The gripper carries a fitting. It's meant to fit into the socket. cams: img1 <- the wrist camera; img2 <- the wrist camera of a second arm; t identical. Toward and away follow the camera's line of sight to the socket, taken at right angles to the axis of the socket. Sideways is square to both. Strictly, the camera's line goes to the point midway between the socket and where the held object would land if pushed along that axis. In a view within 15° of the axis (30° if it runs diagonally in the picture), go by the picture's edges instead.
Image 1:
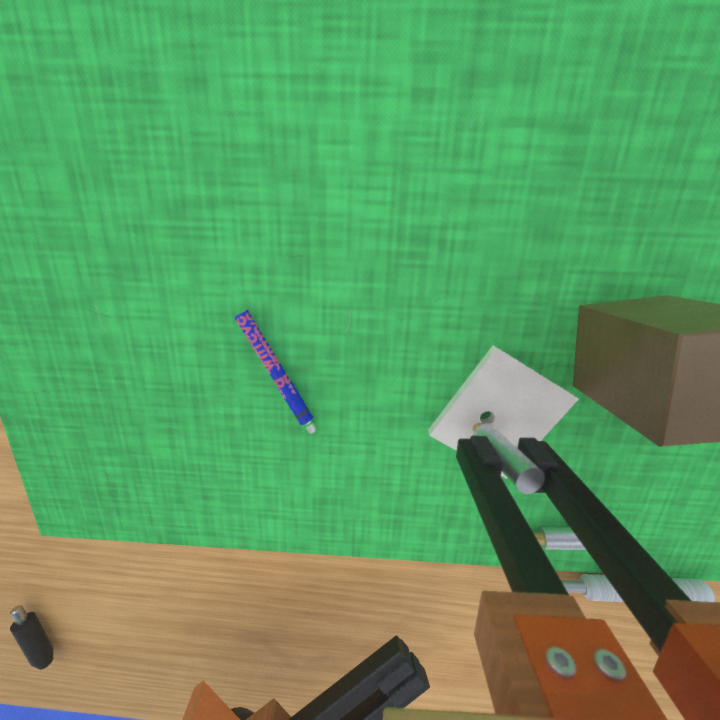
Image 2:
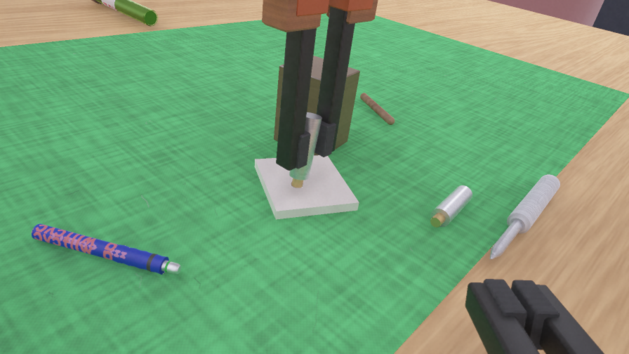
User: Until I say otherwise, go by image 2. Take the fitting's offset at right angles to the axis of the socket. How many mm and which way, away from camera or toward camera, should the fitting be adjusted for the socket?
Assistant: 5.5 mm away from the camera.
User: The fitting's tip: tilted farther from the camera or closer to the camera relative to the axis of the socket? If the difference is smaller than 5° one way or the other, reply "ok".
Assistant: closer
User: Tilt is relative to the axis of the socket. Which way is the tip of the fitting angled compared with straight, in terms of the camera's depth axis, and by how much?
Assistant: Toward the camera, 9°
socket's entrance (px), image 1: [487, 418]
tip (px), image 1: [478, 428]
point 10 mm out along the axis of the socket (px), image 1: [495, 430]
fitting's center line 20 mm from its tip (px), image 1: [503, 453]
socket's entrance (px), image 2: [297, 184]
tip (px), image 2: [296, 185]
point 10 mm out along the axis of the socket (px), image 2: [299, 167]
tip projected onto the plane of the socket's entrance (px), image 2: [296, 190]
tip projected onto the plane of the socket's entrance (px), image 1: [476, 425]
